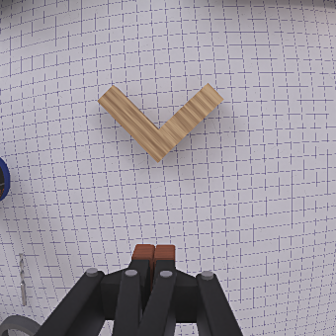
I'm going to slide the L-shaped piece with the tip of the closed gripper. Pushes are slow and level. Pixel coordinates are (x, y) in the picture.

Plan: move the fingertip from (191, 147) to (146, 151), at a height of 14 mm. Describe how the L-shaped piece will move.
It slides, and turns clockwise by about 20° (seen from above).
